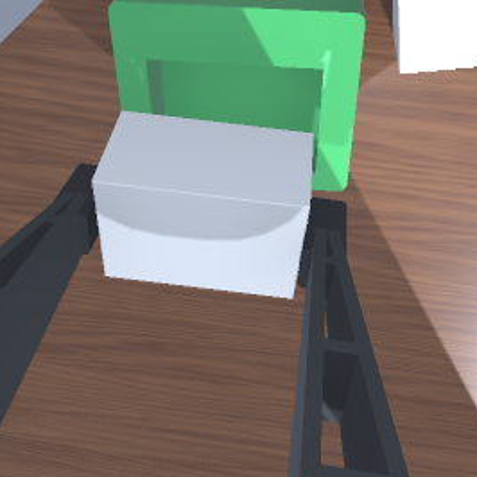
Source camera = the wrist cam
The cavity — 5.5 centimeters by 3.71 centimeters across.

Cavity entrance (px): [234, 118]
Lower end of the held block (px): [215, 170]
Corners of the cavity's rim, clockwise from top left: [145, 59], [323, 69], [315, 172], [156, 161]
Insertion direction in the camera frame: [0.12, -0.60, 0.79]
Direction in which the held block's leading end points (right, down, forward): [0.09, -0.70, 0.71]
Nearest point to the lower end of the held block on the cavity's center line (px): [222, 156]
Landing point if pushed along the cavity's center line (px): [227, 132]
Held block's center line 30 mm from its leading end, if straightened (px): [196, 232]

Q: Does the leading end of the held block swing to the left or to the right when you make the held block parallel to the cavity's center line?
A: Right

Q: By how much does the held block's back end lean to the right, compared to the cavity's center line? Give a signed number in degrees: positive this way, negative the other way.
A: 3

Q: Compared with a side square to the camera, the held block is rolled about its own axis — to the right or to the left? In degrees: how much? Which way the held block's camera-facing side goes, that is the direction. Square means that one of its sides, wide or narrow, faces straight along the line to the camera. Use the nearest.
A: Left, 7 deg

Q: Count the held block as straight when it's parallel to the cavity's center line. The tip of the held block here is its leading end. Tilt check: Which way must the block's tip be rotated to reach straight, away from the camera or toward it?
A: The tip must be rotated 6° away from the camera.

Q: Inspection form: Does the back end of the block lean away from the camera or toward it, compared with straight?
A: The back end leans 6° away from the camera.

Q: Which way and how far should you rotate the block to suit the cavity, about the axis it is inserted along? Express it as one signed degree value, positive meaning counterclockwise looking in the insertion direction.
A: +5°

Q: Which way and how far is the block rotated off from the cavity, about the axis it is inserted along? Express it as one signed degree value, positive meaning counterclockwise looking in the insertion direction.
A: -5°

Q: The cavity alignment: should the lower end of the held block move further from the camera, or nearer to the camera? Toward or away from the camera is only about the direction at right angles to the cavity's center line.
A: Nearer

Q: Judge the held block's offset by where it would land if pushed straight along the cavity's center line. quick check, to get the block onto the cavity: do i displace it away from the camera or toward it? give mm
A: toward the camera, 6 mm
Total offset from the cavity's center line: 6 mm
